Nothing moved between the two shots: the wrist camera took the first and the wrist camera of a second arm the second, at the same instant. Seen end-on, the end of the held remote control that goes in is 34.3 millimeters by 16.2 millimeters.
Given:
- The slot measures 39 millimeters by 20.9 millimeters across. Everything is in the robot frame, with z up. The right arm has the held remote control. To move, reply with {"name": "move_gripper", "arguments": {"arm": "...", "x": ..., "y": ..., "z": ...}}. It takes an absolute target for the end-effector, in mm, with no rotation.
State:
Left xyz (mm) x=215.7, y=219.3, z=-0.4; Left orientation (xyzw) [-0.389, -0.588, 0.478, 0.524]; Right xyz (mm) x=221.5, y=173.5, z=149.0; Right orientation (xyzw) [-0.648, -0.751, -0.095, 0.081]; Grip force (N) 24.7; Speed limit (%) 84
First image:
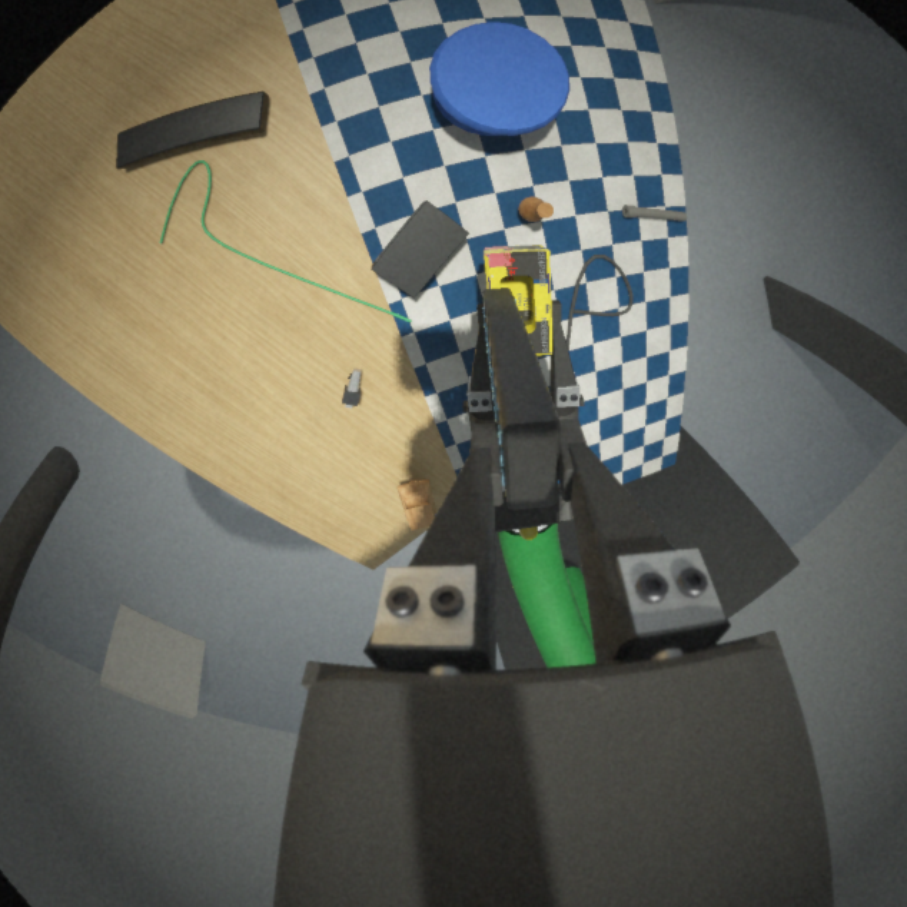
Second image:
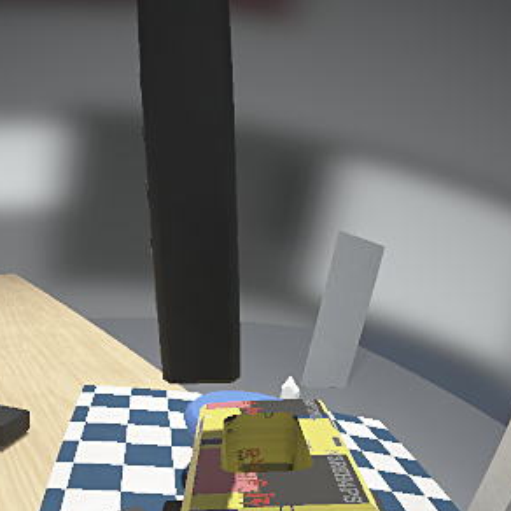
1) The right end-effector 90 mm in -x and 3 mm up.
{"name": "move_gripper", "arguments": {"arm": "right", "x": 131.5, "y": 173.5, "z": 152.0}}
